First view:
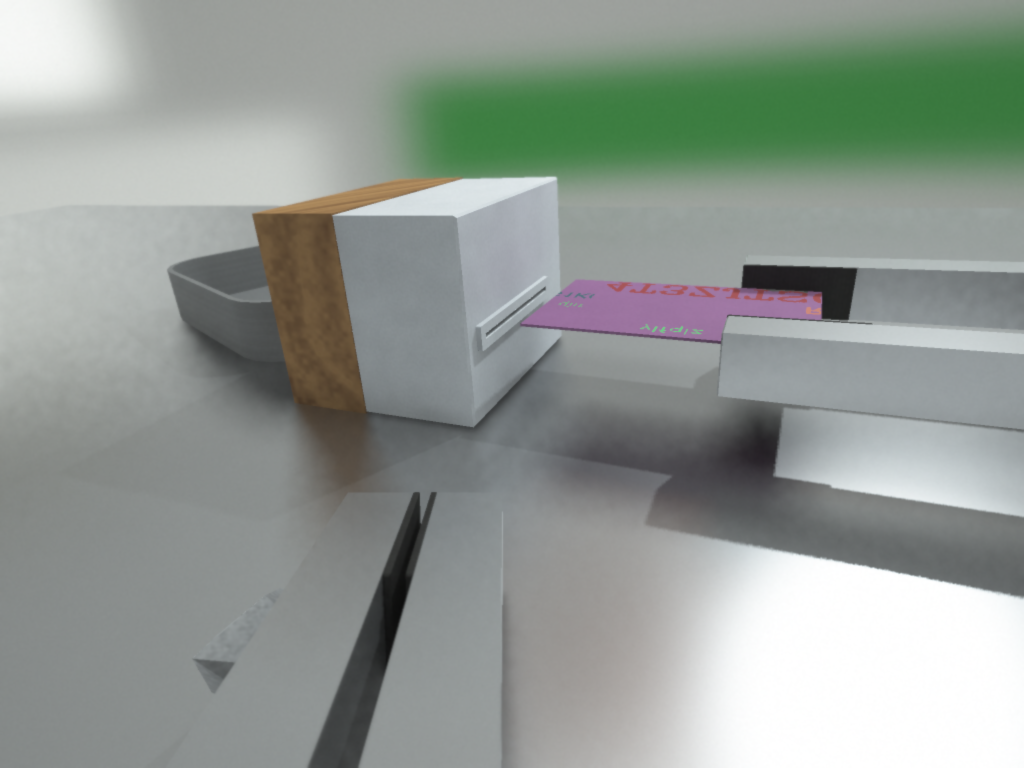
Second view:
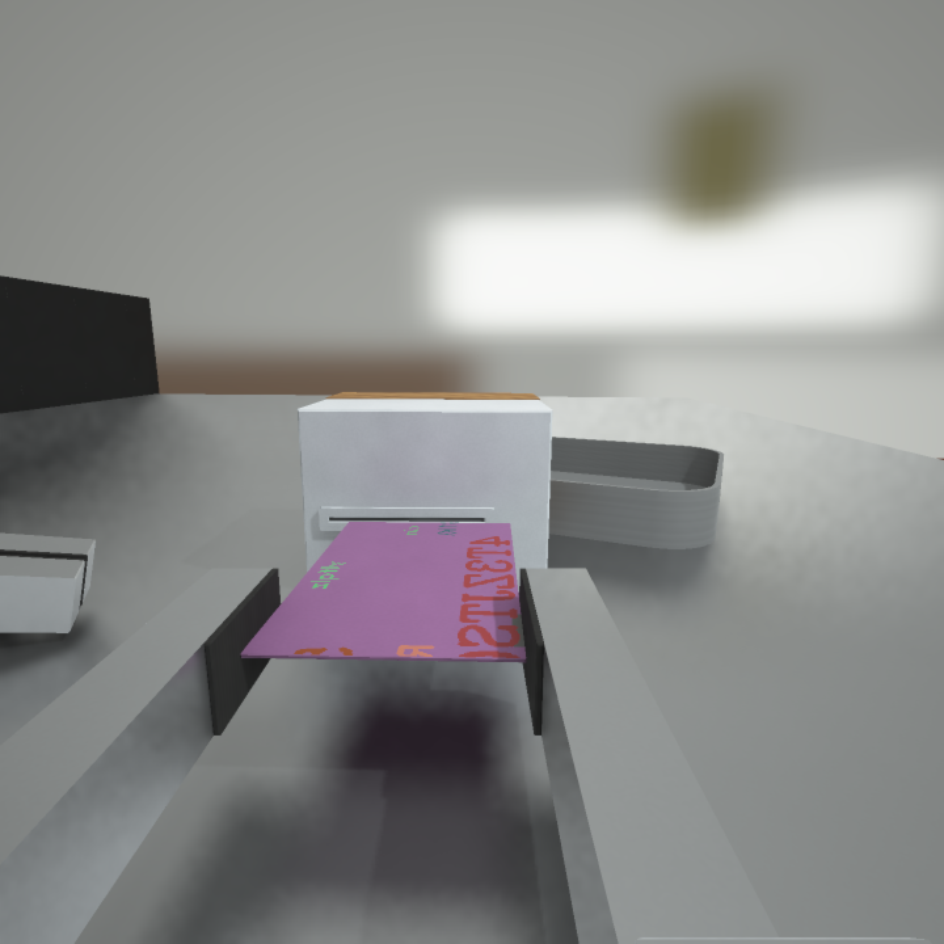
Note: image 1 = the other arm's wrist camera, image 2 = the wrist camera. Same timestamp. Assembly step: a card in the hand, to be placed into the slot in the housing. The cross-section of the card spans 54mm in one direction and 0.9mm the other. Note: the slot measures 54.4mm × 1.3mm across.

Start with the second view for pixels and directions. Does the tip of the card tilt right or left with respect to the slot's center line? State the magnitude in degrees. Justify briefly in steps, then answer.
Tip at [429, 523]
50 mm back along its center line: [408, 582]
If it were straight, that would be at [414, 582]
The difference has a component of 5.8 px left
At about 4.02 px/mm, that's 5.8 / 4.02 = 1.4 mm
Its tail end leans asin(1.4 / 50) = 2° that way, so its tip points right
Answer: right, 2 degrees
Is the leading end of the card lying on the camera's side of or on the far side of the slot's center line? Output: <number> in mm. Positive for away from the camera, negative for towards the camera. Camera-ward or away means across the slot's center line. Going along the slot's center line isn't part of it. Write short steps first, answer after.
The second view: tip at [429, 523], slot at [406, 519]
The first view: tip at [550, 300], slot at [519, 309]
Let g be the gap along the axis, d the offset away from the second view's camera, and s the offset to the right in the second view
s ≈ 7.7 mm
In the second view it looks -1.5 mm out along the axis: 0.31 g + 0.95 d - 0.06 s = -1.5
In the first view it looks 10.9 mm out along the axis: 0.93 g + 0.01 d + 0.37 s = 10.9
Solving: g = 8.7 mm, d = -3.9 mm
Answer: -3.9
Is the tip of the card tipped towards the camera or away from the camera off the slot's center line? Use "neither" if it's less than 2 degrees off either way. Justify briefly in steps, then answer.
Tip at [429, 523]
50 mm back along its center line: [408, 582]
If it were straight, that would be at [414, 582]
The difference has a component of 1.8 px away from the camera
At about 3.77 px/mm, that's 1.8 / 3.77 = 0.5 mm
Its tail end leans asin(0.5 / 50) = 1° that way, so its tip points towards the camera
Answer: neither
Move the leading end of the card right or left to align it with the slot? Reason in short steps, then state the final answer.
Tip at [429, 523], slot at [406, 519]
Gap along the axis ≈ 8.7 mm
Pushed straight in, it lands at [431, 516]
Its miss has a component of 22.1 px right
Scale that way ≈ 2.87 px/mm
Offset = 22.1 / 2.87 = 7.7 mm
Answer: left
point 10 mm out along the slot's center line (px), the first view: [546, 311]
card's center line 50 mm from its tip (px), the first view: [696, 310]
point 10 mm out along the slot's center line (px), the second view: [403, 528]
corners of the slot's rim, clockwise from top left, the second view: [331, 517], [481, 518], [481, 522], [331, 521]
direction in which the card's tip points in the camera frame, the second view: [0.03, -0.21, 0.98]
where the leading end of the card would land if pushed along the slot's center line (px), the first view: [527, 299]
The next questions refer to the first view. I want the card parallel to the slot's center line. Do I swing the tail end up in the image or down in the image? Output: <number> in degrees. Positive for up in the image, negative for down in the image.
1
